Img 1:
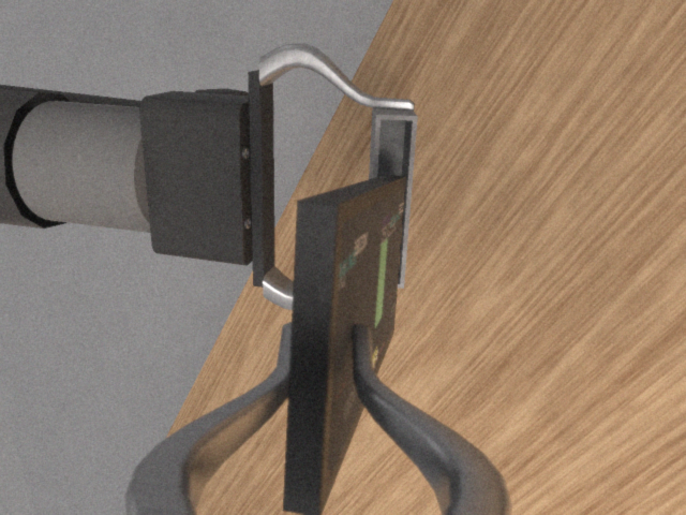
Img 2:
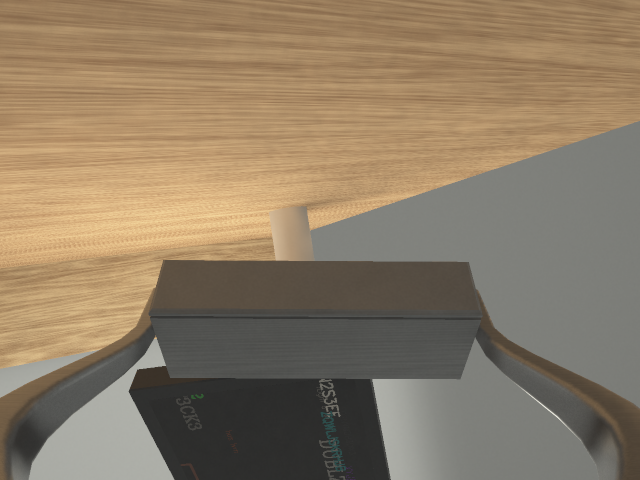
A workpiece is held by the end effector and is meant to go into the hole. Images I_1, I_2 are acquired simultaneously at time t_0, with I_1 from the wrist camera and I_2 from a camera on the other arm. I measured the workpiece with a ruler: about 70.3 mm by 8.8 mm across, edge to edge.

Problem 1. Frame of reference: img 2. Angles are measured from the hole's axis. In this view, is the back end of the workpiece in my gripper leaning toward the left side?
No
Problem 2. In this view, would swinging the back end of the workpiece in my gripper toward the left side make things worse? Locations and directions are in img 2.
No
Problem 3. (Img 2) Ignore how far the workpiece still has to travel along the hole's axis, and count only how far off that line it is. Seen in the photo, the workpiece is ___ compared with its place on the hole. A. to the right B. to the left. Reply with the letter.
B
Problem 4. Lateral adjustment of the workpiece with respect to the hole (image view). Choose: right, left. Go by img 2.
Right
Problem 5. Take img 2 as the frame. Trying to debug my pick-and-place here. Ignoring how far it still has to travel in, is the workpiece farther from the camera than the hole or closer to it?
Farther
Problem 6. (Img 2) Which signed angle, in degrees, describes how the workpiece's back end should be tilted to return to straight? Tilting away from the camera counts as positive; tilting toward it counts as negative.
+13.9°
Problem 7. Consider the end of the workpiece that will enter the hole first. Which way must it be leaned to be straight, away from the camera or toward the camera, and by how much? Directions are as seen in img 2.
Toward the camera, 13.9°
